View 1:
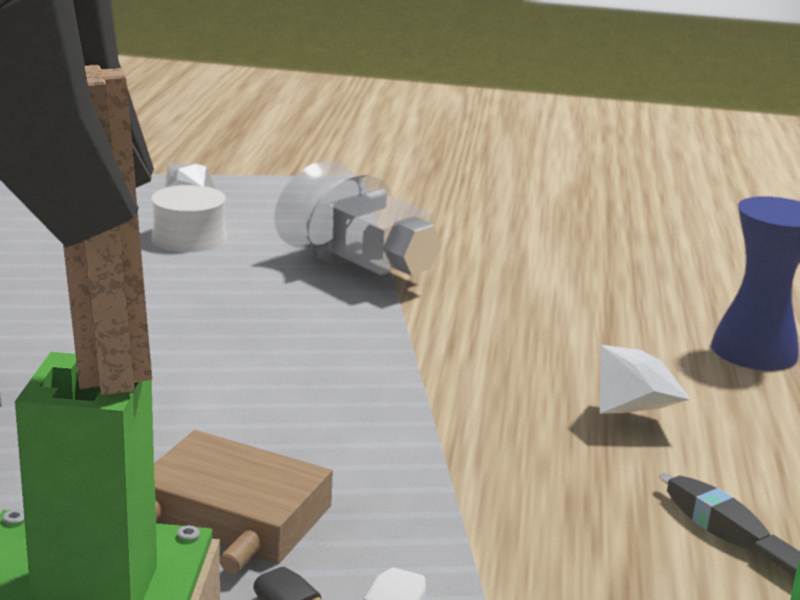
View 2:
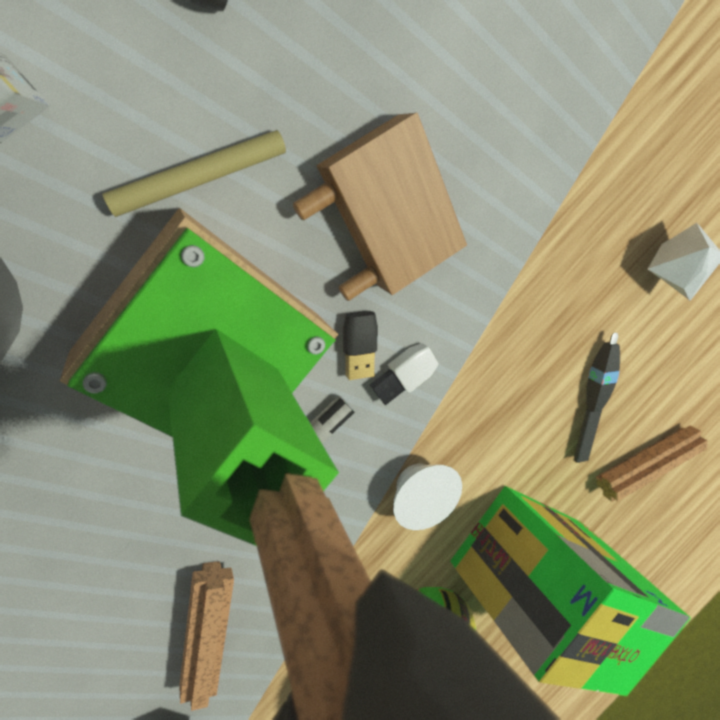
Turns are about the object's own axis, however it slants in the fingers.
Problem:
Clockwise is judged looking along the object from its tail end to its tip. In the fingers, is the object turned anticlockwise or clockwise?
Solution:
Anticlockwise
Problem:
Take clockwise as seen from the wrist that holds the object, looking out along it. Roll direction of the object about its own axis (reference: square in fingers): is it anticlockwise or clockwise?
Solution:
Anticlockwise
